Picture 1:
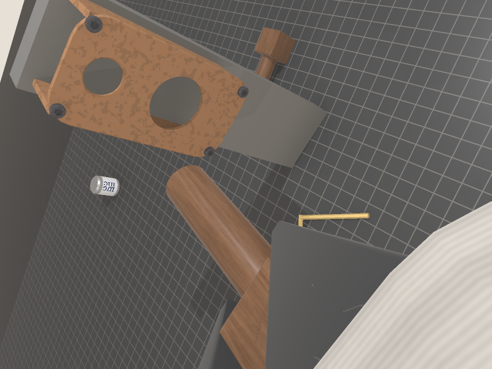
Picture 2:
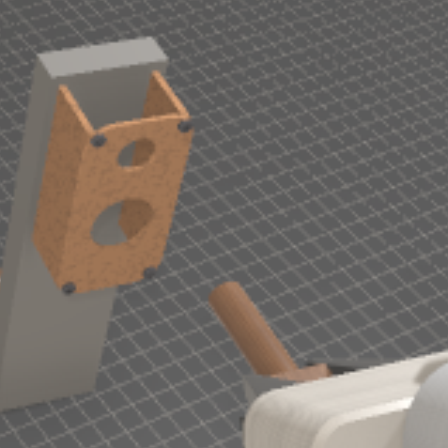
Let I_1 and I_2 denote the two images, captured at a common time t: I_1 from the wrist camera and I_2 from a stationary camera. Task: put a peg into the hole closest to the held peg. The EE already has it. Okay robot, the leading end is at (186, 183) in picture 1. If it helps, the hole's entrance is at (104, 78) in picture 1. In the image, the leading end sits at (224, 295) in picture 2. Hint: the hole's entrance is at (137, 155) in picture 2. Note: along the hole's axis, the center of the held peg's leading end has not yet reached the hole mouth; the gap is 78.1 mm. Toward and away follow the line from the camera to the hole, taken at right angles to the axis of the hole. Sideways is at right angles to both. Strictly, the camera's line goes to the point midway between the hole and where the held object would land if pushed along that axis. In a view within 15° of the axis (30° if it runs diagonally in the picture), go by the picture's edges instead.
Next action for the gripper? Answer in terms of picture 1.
It's lined up and straight, so guide it straight in.
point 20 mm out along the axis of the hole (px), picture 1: (121, 98)
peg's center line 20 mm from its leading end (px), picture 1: (218, 223)
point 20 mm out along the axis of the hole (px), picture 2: (158, 188)
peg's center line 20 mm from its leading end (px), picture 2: (251, 334)
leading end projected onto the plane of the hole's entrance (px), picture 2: (133, 155)
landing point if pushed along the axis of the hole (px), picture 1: (102, 81)
